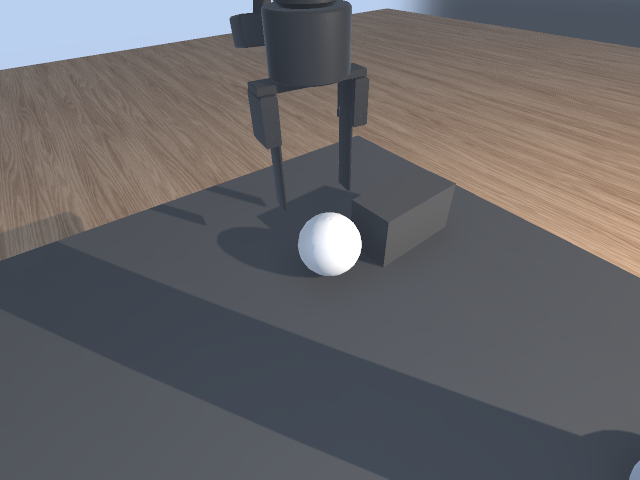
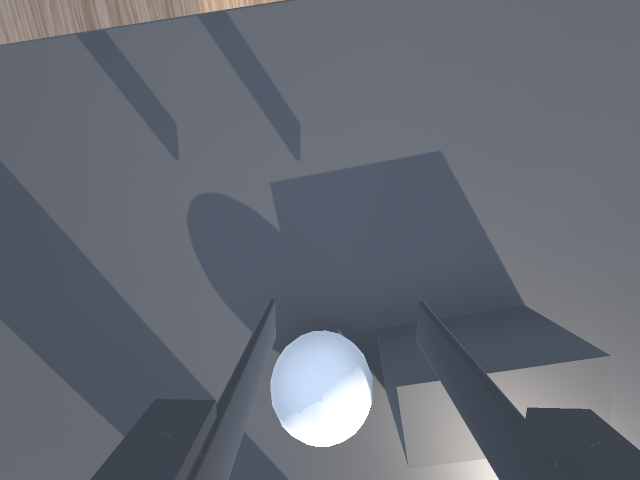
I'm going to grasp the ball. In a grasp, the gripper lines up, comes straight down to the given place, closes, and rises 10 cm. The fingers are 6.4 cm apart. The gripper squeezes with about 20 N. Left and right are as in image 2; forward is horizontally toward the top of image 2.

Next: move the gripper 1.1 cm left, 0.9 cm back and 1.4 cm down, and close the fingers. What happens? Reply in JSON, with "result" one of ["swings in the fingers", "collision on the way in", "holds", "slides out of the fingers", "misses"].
{"result": "misses"}

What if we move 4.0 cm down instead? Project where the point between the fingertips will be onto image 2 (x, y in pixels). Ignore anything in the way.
[341, 288]

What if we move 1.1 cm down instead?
[344, 309]
